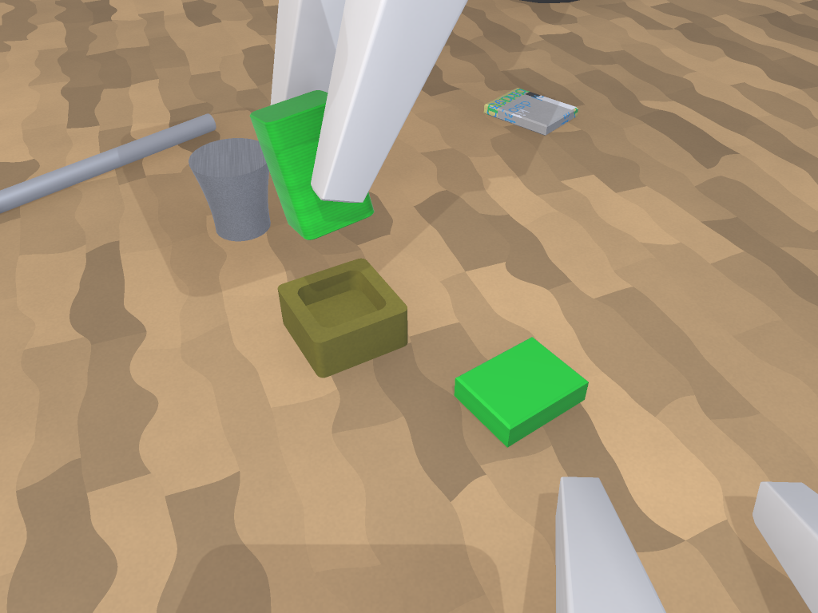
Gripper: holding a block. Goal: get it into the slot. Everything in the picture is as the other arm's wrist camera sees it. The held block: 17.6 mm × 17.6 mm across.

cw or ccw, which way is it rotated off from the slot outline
cw

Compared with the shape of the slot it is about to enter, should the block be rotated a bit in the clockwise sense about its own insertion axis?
No

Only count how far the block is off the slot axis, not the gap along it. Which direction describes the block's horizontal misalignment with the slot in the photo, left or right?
Left

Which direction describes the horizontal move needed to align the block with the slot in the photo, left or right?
Right

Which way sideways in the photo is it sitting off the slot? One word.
left

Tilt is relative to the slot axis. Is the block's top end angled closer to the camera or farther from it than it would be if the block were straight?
It's angled farther from the camera.

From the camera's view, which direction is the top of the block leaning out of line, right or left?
Left

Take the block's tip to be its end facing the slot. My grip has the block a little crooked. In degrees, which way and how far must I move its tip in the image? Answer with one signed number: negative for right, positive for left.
12°

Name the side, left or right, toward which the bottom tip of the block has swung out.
right
